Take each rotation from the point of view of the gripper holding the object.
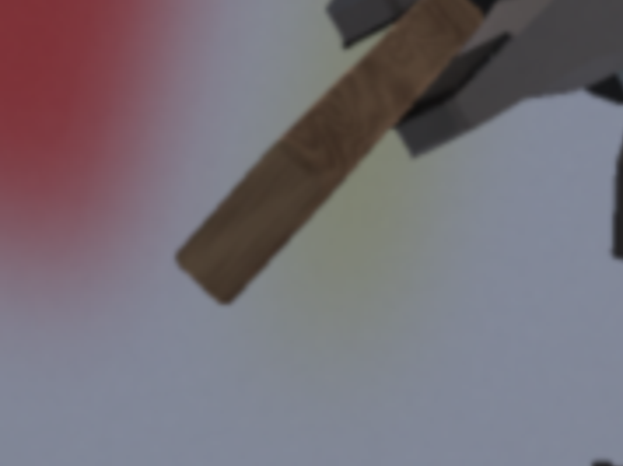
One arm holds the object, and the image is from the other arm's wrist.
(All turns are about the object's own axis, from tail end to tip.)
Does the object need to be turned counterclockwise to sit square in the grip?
Yes
